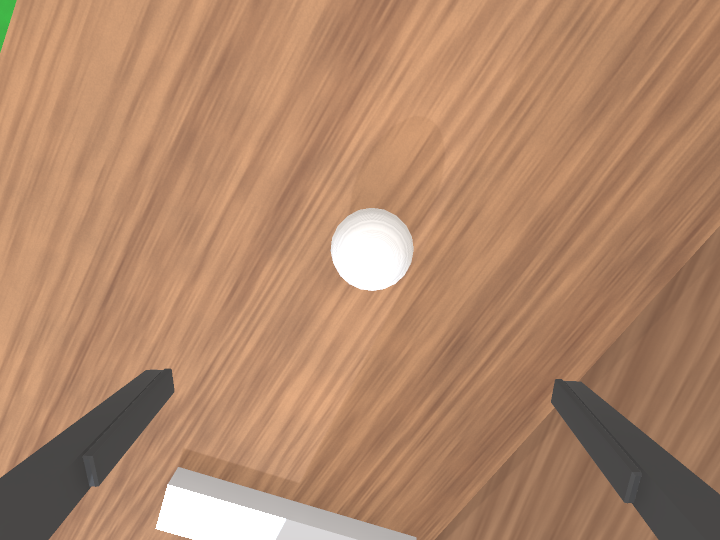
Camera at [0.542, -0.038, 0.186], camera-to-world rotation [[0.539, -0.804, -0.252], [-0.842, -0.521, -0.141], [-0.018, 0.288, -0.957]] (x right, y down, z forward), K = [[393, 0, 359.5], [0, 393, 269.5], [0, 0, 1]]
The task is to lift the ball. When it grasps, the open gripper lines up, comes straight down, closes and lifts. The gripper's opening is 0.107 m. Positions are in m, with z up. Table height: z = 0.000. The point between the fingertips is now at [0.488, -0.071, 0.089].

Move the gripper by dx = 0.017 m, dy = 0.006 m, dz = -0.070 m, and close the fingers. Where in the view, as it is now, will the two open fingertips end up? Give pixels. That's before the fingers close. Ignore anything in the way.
[252, 257] and [495, 263]

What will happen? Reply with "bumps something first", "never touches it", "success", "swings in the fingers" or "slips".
success

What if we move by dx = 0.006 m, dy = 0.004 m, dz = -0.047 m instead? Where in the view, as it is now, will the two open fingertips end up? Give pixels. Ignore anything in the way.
[226, 296] and [500, 303]

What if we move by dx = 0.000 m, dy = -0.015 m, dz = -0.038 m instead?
[255, 343] and [536, 350]

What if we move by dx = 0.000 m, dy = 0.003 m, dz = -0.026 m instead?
[200, 333] and [510, 341]

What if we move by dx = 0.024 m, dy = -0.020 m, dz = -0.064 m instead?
[310, 279] and [560, 285]
